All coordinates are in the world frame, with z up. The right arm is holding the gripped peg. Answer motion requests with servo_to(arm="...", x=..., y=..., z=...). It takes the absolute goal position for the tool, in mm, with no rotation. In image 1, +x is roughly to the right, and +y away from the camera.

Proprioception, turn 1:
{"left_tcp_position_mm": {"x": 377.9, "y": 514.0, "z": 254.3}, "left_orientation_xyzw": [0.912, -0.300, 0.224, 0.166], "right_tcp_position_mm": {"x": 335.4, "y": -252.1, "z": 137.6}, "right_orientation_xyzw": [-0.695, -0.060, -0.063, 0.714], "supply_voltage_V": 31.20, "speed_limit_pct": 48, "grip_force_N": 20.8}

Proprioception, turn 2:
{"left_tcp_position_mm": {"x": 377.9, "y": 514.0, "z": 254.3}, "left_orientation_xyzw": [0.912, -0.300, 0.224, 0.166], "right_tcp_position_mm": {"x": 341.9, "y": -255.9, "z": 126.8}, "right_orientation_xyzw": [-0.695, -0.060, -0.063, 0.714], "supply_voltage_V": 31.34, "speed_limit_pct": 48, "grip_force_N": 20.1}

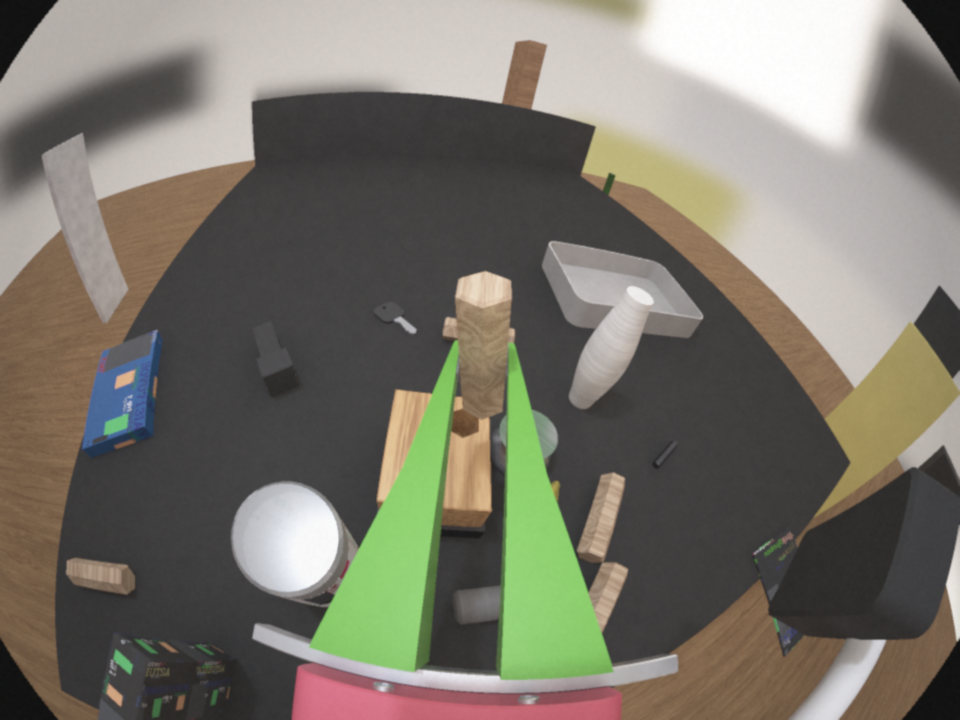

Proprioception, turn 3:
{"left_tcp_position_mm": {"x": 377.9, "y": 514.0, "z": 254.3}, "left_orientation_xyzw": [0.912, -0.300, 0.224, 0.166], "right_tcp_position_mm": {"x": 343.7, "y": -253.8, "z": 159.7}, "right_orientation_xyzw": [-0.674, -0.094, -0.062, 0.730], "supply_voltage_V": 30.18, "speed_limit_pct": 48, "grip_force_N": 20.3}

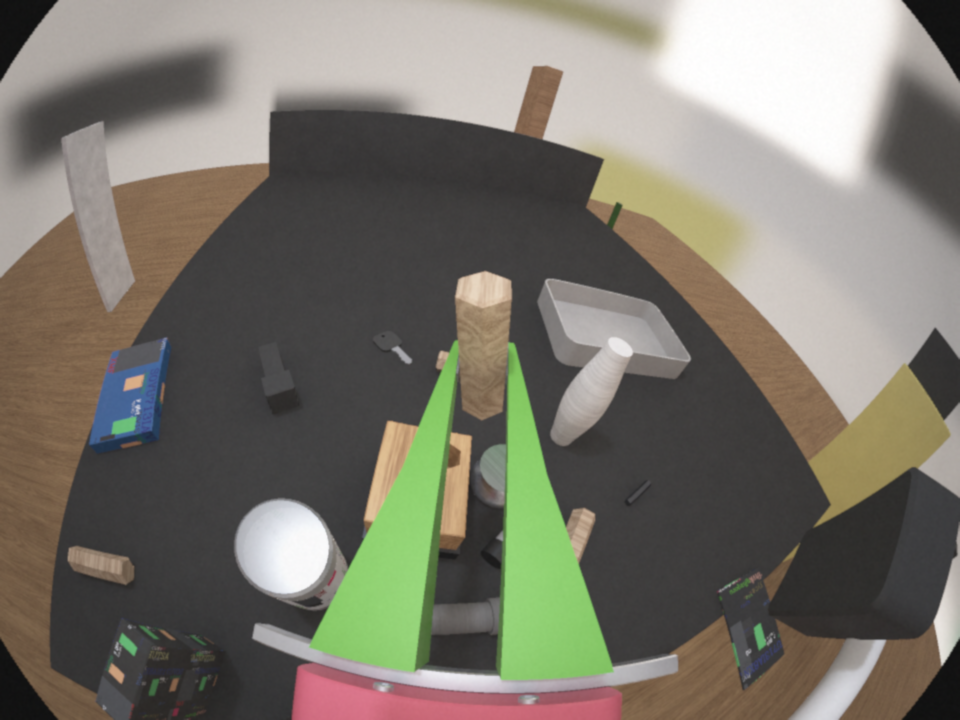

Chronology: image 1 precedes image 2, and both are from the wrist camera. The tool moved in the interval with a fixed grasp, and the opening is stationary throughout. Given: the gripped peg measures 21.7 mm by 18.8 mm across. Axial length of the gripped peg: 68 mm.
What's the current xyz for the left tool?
{"x": 377.9, "y": 514.0, "z": 254.3}

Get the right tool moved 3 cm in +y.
servo_to(arm="right", x=343.7, y=-223.8, z=159.7)
